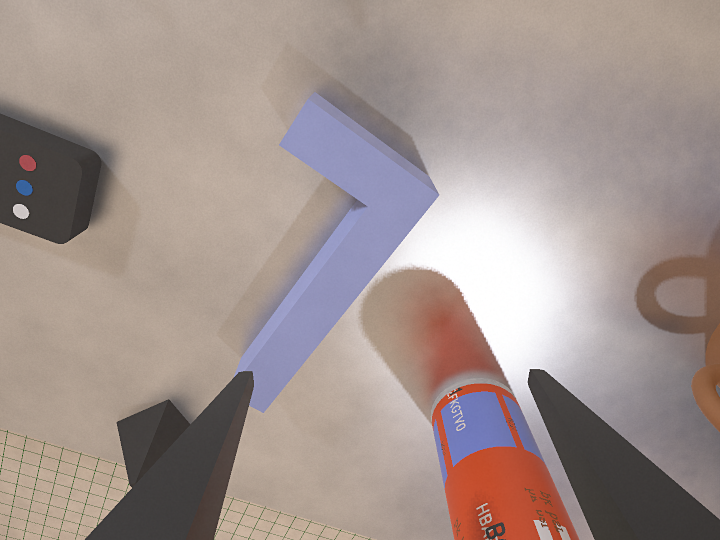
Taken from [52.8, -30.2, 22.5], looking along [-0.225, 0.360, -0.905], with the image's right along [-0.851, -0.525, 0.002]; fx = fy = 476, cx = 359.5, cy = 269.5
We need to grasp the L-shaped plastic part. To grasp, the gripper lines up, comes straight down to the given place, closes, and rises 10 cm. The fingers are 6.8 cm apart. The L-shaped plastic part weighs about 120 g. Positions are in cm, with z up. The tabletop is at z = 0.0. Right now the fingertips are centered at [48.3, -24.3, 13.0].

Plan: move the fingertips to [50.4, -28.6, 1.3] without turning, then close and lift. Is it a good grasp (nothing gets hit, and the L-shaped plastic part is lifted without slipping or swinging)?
No.
